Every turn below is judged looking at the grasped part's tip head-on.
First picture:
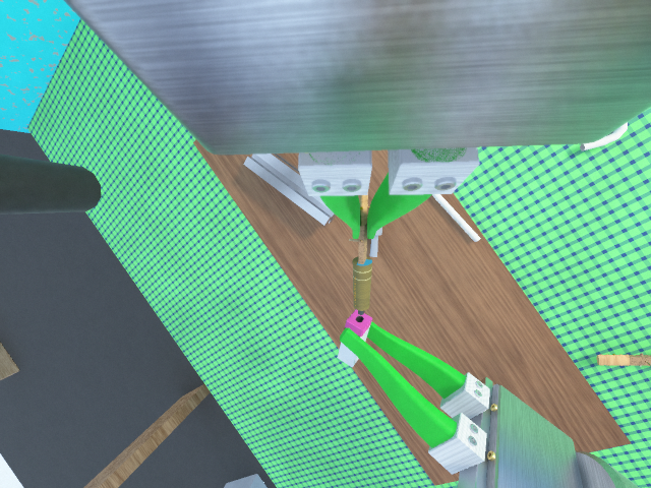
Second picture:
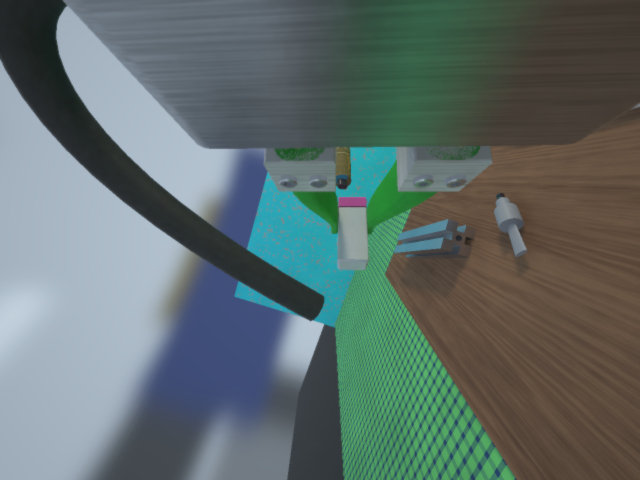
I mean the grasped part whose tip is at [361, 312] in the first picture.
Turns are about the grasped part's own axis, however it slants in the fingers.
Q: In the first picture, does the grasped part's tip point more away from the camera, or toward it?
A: away
